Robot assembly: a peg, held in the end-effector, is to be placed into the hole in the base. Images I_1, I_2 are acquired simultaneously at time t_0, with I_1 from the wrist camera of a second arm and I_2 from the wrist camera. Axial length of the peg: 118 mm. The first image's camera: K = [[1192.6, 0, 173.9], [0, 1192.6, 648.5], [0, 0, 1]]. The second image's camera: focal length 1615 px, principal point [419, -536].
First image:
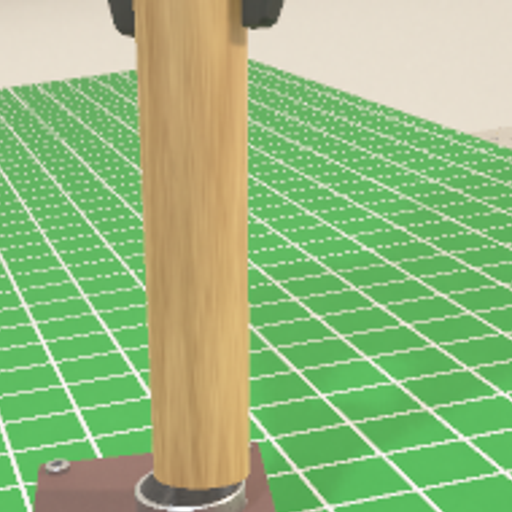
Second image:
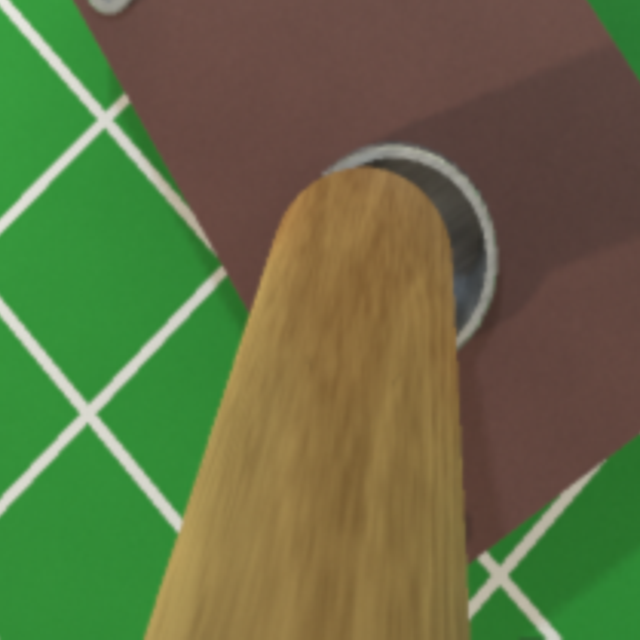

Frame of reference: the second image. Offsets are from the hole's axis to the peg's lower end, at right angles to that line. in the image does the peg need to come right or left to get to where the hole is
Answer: right

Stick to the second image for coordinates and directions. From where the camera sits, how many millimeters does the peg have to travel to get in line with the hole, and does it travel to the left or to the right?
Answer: 4.0 mm, to the right

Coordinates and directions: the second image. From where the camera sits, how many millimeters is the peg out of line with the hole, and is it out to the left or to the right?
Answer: 4.0 mm, to the left

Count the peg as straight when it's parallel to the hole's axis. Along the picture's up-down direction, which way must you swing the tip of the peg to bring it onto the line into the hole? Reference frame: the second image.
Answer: Downward
